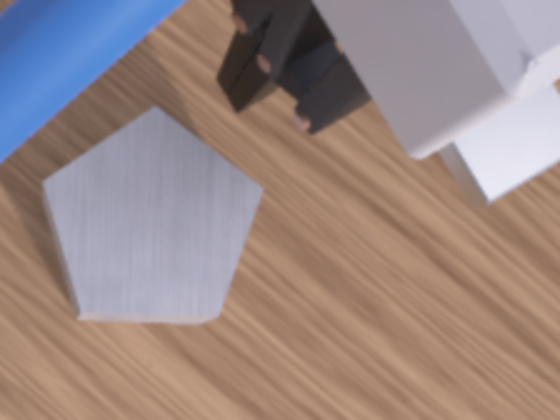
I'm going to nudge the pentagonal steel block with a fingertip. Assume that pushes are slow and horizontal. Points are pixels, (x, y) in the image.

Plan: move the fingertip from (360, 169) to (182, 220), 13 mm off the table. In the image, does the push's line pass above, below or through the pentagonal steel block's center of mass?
Through it

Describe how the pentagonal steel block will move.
It slides along with almost no turn.
